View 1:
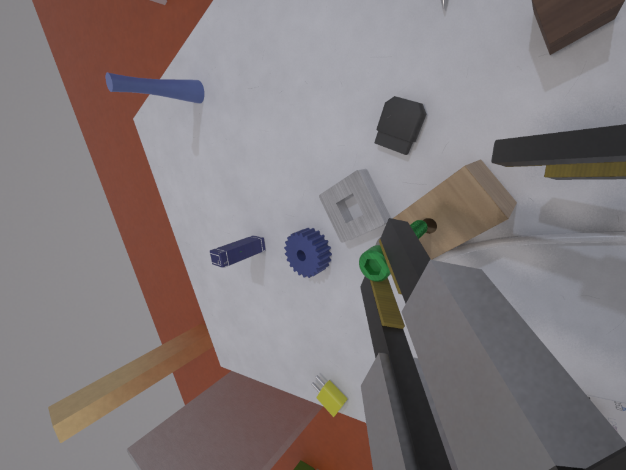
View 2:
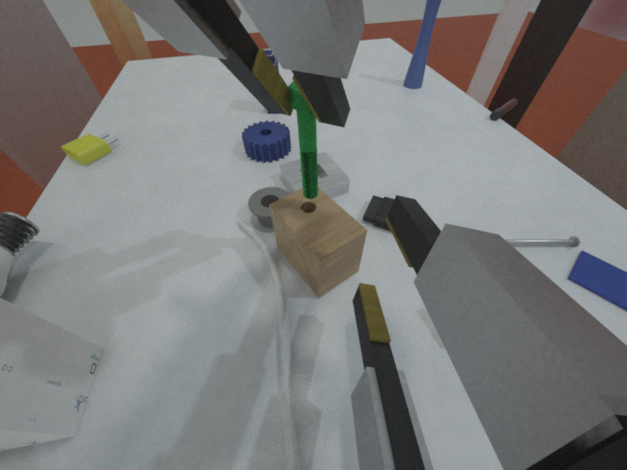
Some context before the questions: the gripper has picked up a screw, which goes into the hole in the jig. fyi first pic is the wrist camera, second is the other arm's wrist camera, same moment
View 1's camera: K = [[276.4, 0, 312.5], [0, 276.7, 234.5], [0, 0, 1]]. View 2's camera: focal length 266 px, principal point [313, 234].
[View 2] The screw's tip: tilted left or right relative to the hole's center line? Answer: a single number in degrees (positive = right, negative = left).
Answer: 1

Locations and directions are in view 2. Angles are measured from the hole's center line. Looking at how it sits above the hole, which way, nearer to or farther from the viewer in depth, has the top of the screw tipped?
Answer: Toward the viewer

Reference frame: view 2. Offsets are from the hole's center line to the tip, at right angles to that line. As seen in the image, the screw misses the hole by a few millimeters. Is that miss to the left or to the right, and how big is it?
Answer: To the right, 1.7 mm

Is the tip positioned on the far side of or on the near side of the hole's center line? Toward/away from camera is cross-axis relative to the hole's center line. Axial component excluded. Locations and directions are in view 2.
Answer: far side

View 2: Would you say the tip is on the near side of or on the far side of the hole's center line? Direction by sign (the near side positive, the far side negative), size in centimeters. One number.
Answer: -0.22
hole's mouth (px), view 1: [428, 225]
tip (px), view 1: [420, 227]
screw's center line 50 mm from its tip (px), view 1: [388, 253]
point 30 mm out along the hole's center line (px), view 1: [411, 238]
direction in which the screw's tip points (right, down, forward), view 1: [0.60, -0.29, 0.74]
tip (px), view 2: [310, 194]
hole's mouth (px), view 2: [308, 207]
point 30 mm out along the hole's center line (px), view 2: [307, 171]
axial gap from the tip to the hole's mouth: 0.97 cm
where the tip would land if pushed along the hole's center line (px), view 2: [311, 205]
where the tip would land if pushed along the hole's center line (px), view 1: [425, 223]

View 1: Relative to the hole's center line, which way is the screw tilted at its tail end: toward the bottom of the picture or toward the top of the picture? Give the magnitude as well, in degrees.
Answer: down, 1°

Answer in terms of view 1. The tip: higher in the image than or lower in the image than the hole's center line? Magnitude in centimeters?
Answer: higher, 0.13 cm

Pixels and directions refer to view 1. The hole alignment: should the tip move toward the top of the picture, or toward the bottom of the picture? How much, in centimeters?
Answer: down, 0.13 cm
